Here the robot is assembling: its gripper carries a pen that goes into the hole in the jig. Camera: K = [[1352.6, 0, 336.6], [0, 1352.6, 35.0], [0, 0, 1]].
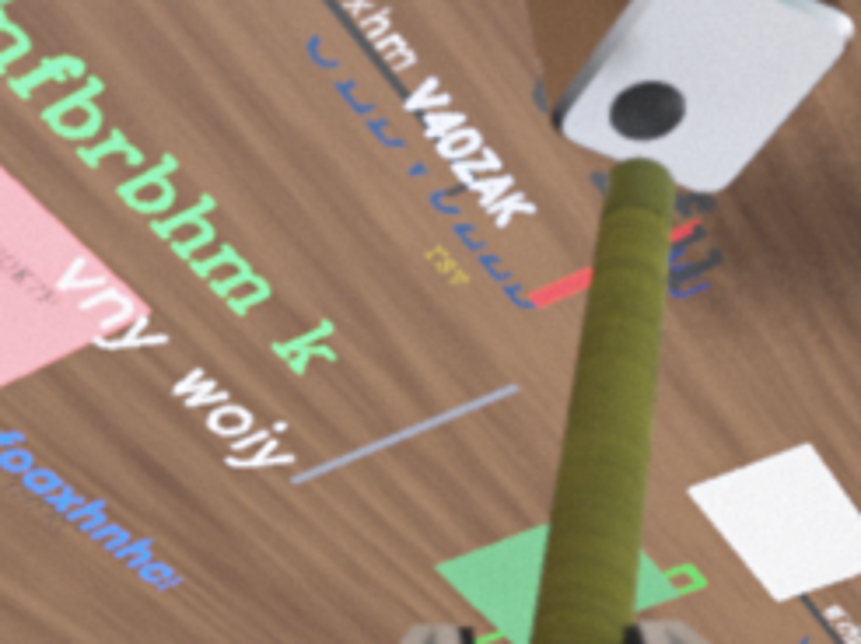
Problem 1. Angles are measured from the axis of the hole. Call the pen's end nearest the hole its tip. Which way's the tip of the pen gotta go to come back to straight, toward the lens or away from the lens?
Toward
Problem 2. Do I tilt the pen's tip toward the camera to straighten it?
Yes.
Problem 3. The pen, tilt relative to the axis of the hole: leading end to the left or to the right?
right
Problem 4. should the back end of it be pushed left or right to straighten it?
right
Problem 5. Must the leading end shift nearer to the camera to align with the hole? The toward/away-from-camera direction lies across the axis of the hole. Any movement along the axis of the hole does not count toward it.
no
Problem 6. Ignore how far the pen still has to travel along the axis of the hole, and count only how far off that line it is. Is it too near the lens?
Yes
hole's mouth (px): (647, 111)
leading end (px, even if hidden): (641, 179)
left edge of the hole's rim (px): (609, 121)
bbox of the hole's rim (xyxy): [608, 80, 686, 141]
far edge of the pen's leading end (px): (646, 200)
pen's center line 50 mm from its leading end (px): (600, 490)
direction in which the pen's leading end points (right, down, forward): [0.26, -0.50, 0.83]
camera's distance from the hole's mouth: 18.5 cm
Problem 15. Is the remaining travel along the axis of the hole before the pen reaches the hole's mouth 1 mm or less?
no
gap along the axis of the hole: 14.0 mm
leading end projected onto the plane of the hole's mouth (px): (621, 110)
